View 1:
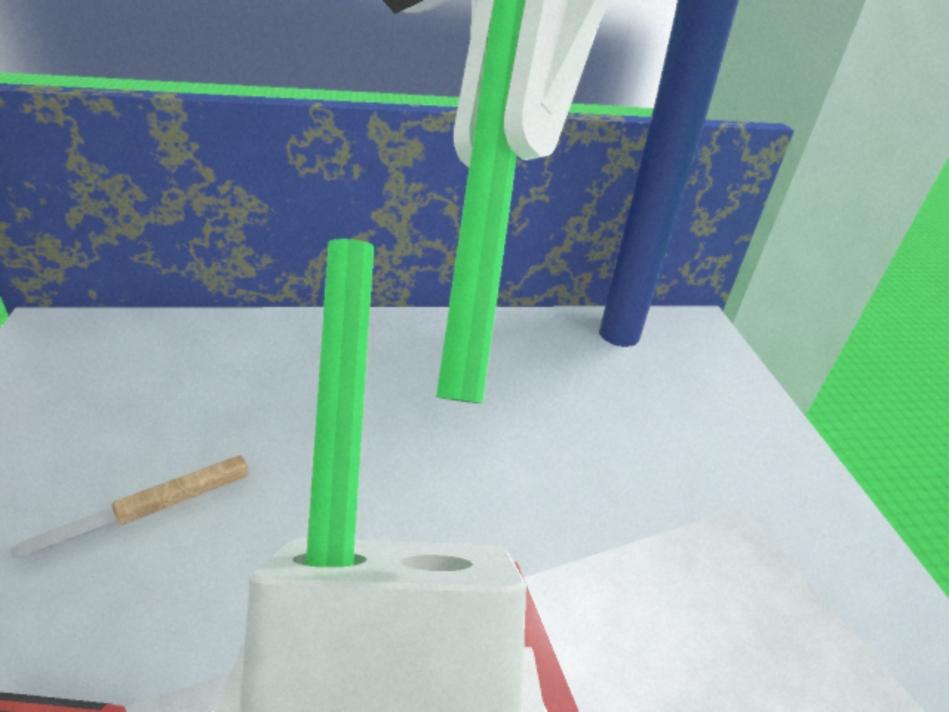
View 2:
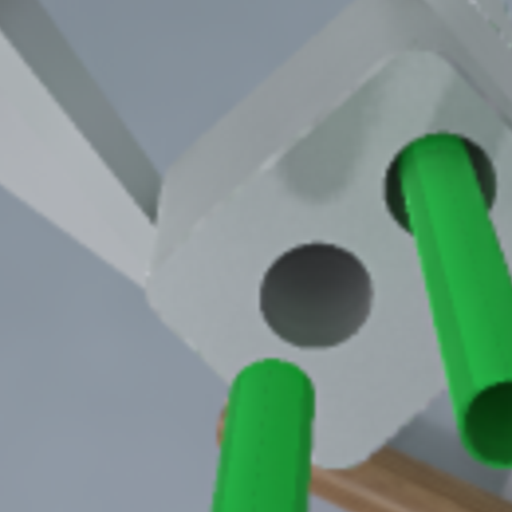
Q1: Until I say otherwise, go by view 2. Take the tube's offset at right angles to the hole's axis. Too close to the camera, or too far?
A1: Too close.
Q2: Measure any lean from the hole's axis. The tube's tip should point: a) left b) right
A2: a
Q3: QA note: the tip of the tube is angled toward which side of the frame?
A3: Right
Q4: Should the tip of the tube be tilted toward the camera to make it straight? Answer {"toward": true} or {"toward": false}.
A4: {"toward": false}
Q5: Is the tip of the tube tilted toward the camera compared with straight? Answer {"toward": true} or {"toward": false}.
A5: {"toward": true}
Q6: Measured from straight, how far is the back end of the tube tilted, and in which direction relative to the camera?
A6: 4°, away from the camera
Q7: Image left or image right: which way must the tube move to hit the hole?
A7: Image right
